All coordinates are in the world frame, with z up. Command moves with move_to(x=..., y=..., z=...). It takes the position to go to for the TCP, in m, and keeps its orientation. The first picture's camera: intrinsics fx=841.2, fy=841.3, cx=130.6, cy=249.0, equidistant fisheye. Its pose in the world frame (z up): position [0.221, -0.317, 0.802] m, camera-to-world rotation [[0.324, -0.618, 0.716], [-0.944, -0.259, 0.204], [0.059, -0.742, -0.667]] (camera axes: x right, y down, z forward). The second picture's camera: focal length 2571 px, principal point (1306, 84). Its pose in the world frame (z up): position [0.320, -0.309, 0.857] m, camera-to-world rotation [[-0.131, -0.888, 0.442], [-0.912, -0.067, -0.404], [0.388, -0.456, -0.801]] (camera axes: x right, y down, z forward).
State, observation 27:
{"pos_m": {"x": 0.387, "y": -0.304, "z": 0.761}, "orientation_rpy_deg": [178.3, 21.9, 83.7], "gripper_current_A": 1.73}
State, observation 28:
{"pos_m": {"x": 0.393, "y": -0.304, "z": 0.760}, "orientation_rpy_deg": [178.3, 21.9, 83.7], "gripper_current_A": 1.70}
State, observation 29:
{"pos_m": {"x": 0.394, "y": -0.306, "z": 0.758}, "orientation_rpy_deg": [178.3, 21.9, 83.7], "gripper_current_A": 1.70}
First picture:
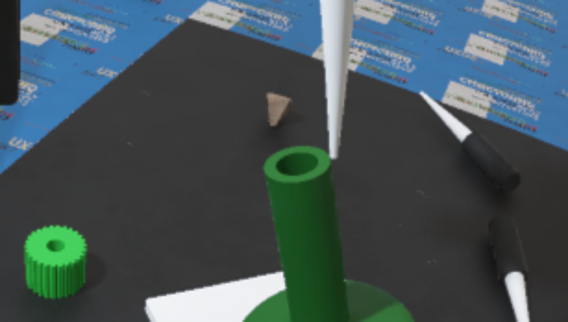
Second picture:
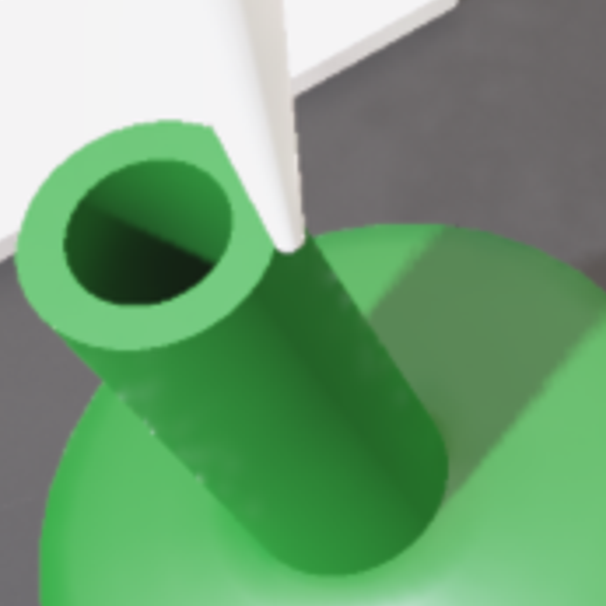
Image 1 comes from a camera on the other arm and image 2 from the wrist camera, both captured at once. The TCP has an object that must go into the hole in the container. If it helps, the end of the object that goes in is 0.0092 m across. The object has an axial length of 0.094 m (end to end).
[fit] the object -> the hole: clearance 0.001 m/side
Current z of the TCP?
0.758

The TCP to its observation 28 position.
move_to(x=0.393, y=-0.304, z=0.760)

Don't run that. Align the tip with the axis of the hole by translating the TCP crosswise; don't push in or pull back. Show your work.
Now at {"x": 0.394, "y": -0.306, "z": 0.758}
Move by {"x": 0.003, "y": 0.010, "z": -0.003}
x: 0.394 + 0.003 = 0.397
y: -0.306 + 0.010 = -0.296
z: 0.758 - 0.003 = 0.755
Final answer: move_to(x=0.397, y=-0.296, z=0.755)
